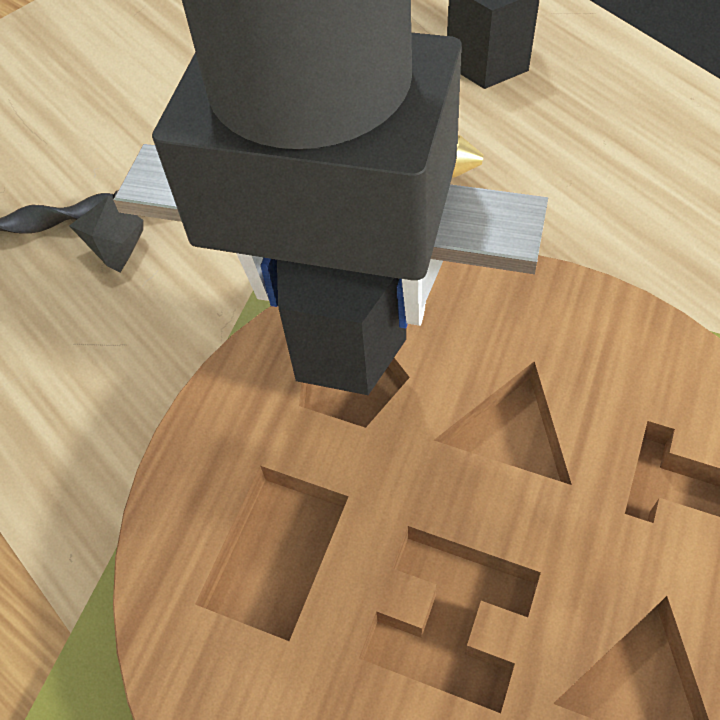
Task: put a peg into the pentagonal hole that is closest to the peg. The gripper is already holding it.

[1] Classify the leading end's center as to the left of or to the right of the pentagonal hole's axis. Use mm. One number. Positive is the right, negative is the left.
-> -0.6
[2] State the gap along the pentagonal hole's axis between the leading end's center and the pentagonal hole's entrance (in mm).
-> 17.3
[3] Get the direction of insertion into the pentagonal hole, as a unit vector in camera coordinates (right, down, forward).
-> [0.05, 0.50, 0.86]
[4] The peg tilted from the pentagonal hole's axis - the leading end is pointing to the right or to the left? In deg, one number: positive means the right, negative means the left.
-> 0
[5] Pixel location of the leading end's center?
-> (344, 344)
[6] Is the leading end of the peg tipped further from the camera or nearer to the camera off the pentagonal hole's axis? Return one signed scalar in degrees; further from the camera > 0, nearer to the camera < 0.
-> 0
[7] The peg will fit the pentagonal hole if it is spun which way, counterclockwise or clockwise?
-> clockwise
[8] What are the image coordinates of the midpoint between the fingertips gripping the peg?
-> (341, 305)
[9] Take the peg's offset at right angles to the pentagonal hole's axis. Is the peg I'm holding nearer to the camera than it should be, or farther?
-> It's farther than it should be.
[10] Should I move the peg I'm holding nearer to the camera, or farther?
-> I should move it nearer.
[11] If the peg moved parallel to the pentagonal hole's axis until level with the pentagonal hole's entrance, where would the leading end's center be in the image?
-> (347, 370)
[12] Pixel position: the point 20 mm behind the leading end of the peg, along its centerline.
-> (340, 312)
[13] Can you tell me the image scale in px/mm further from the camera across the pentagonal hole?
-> 2.5
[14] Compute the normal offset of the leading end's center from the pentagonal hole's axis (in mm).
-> 2.5
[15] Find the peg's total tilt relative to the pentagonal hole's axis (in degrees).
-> 0
